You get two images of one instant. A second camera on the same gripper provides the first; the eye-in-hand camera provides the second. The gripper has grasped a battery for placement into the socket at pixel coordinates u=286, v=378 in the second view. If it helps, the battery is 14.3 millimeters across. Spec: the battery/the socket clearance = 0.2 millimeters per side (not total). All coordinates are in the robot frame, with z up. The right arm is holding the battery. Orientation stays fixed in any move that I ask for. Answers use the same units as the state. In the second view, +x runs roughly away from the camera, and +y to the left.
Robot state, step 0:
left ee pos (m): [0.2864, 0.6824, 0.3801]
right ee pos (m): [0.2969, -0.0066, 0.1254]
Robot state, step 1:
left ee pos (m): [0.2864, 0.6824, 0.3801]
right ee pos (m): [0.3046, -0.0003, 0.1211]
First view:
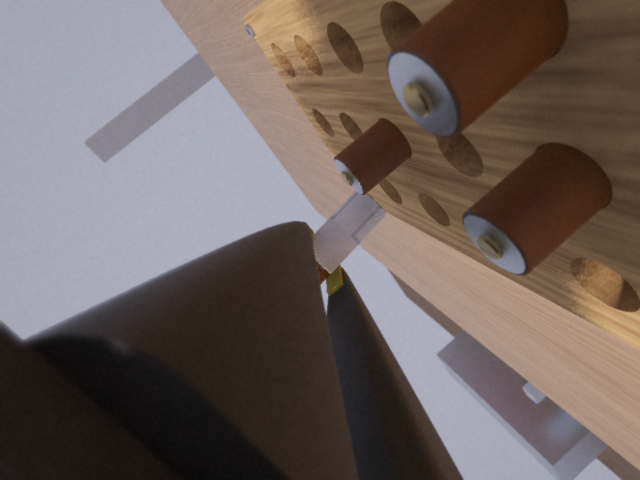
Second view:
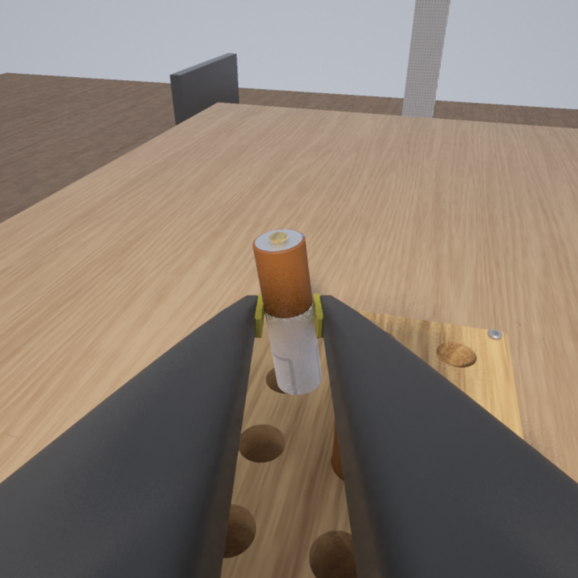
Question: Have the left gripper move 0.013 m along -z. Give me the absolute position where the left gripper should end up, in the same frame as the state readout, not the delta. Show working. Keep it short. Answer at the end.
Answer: Now at [0.2864, 0.6824, 0.3801]
Move by [0.0000, 0.0000, -0.0130]
x: 0.2864 + 0.0000 = 0.2864
y: 0.6824 + 0.0000 = 0.6824
z: 0.3801 - 0.0130 = 0.3671
Final answer: [0.2864, 0.6824, 0.3671]
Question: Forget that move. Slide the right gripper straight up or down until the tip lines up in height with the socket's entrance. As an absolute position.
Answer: [0.3046, -0.0003, 0.1097]
